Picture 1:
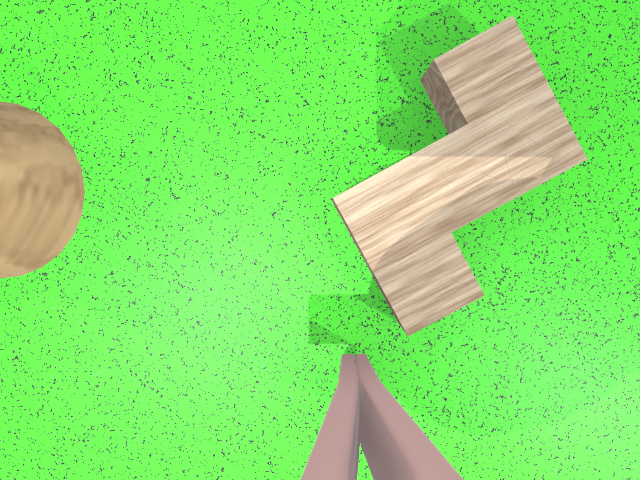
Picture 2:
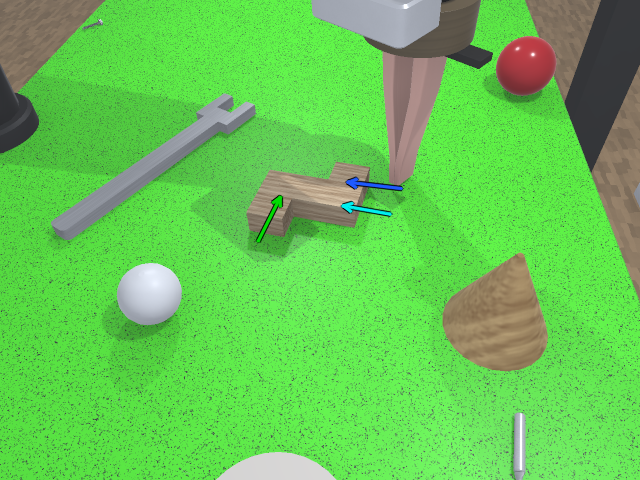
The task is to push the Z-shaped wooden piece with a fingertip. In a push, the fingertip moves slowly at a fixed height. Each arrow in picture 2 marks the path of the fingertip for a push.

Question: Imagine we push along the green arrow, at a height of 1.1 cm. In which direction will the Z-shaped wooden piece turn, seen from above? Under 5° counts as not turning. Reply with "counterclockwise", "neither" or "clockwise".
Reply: clockwise
